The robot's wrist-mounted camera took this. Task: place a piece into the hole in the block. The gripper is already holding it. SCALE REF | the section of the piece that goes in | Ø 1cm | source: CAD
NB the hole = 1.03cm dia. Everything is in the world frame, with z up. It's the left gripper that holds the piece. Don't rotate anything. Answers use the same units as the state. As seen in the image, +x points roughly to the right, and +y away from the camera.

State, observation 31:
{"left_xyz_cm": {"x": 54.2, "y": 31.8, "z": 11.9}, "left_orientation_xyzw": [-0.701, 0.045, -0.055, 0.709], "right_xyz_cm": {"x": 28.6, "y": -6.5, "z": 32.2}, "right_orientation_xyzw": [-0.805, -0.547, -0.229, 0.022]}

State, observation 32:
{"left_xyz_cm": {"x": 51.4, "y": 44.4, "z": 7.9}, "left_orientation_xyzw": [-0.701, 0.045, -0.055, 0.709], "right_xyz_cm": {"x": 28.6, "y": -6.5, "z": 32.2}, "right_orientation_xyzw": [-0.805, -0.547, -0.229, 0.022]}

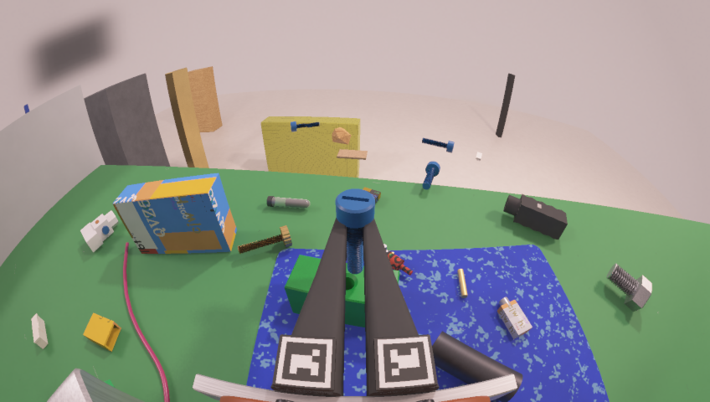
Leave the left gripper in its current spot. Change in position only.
{"x": 0.0, "y": 0.0, "z": 0.0}
